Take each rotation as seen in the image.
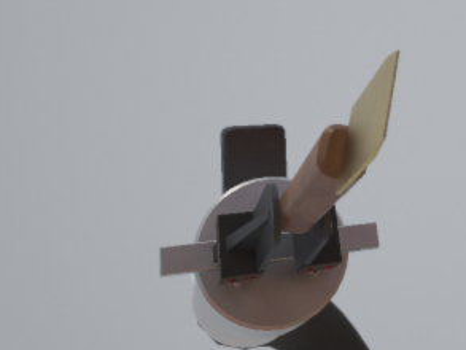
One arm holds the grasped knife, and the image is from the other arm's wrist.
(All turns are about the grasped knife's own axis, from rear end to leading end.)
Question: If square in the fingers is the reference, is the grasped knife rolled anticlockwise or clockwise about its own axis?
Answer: Clockwise
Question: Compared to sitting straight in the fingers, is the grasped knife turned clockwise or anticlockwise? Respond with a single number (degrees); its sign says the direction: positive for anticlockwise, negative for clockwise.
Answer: -17.2
